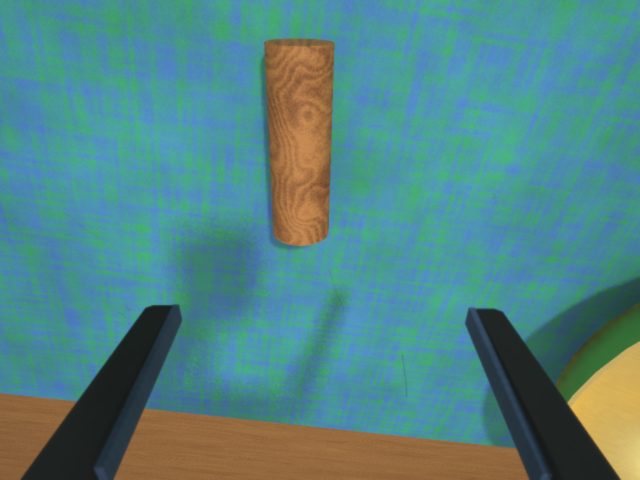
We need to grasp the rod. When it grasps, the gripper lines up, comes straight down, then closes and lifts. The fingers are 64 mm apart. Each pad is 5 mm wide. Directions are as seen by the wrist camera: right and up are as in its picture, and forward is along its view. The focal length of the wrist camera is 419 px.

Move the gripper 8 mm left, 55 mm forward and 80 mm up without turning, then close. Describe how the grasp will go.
It's held firmly, and lifts cleanly.

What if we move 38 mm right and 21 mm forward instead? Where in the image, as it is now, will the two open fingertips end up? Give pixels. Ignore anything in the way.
(343, 298) and (577, 301)

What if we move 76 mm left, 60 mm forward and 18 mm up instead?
(29, 234) and (202, 236)

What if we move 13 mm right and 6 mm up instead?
(239, 283) and (524, 286)

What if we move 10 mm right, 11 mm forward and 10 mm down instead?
(236, 343) and (491, 346)

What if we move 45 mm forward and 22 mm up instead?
(226, 222) and (418, 224)

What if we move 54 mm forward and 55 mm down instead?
(231, 441) and (412, 443)
